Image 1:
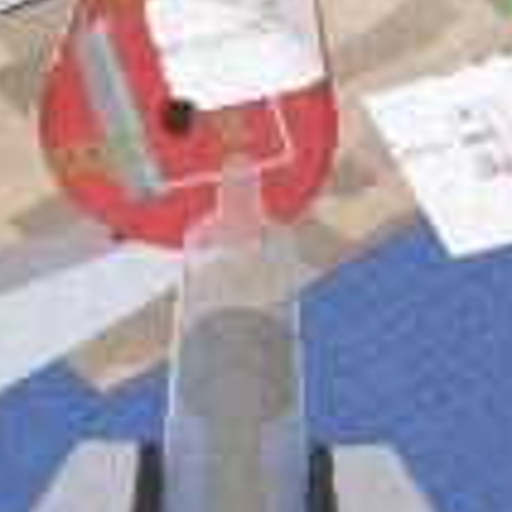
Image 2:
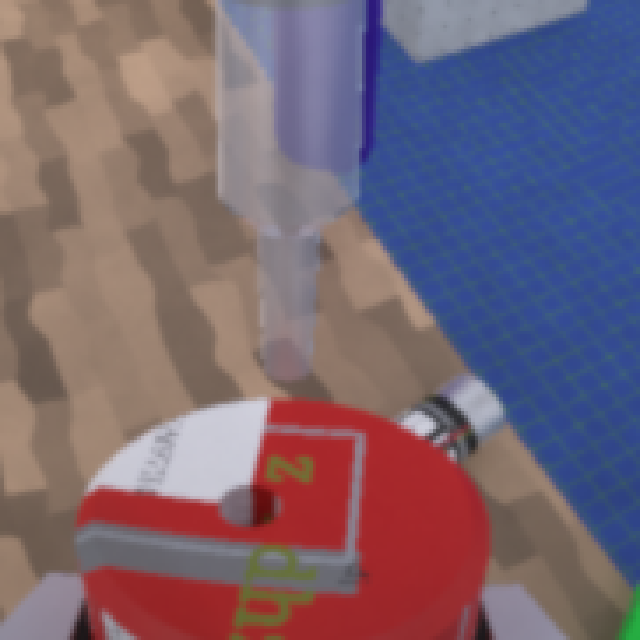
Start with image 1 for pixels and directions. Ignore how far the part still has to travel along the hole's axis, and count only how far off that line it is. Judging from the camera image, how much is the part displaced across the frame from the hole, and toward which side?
7.7 mm toward the right
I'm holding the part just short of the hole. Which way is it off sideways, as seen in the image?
Right.
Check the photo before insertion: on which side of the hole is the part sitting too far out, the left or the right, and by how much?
The right, 7.7 mm
